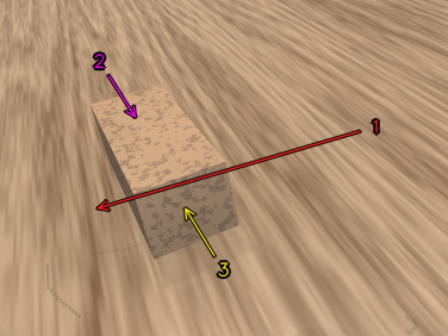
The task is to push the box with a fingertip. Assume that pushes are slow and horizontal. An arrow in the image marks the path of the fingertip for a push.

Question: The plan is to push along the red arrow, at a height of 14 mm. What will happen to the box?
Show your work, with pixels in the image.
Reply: The push goes from [359, 131] to [98, 208].
In the image, it goes mostly left.
The center of mass is at [158, 159]. Projected to the push's height, it's at [154, 148].
The push's line passes below the center of mass.
Pushing left, below the center of mass, turns it clockwise.
Answer: It slides, and turns clockwise by about 55° (seen from above).
